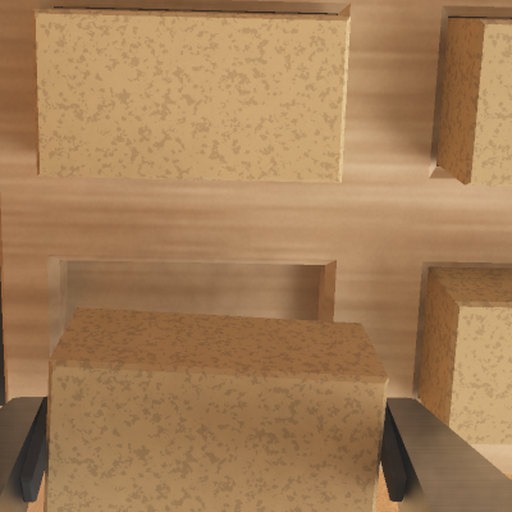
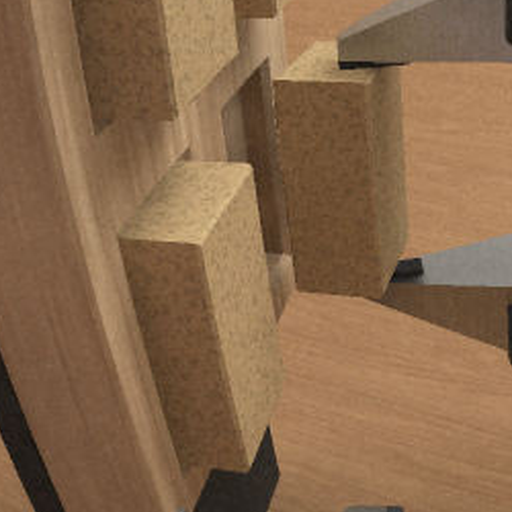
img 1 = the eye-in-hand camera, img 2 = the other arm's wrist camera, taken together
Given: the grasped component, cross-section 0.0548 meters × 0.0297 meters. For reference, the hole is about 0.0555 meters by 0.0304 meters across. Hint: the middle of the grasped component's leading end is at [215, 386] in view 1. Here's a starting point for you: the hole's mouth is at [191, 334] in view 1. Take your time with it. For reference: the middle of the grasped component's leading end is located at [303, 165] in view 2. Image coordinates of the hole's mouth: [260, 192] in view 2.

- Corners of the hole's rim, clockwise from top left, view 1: [57, 263], [326, 268], [319, 402], [60, 398]
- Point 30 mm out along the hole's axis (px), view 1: [181, 423]
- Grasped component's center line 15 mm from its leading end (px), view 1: [214, 430]
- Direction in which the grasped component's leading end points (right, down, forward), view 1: [-0.02, -0.12, 0.99]
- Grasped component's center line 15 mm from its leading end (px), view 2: [361, 168]
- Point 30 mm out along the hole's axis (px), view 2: [377, 198]
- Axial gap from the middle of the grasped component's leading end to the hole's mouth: 0.0103 m
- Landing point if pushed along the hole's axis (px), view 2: [264, 163]
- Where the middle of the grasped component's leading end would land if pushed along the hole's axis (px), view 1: [216, 358]

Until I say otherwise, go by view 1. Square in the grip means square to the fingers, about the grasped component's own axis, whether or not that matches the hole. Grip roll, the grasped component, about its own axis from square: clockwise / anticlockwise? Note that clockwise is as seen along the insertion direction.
Clockwise

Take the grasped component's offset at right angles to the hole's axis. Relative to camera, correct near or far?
Near

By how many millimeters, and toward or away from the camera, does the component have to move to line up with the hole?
5.0 mm toward the camera.

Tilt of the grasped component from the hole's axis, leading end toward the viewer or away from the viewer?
Away

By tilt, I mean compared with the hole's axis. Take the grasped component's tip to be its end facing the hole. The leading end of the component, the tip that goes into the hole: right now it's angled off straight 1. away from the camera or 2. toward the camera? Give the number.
1

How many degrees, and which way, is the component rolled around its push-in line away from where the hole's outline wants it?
3° clockwise.

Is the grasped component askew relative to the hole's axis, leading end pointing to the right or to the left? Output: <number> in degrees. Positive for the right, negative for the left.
0
